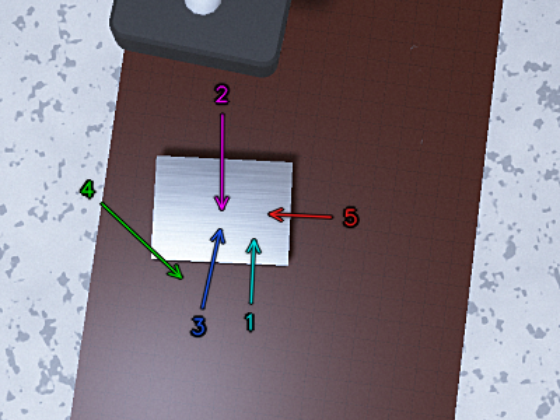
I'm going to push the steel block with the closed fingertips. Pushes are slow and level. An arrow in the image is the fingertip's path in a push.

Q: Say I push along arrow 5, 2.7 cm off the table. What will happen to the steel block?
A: It slides along with almost no turn.
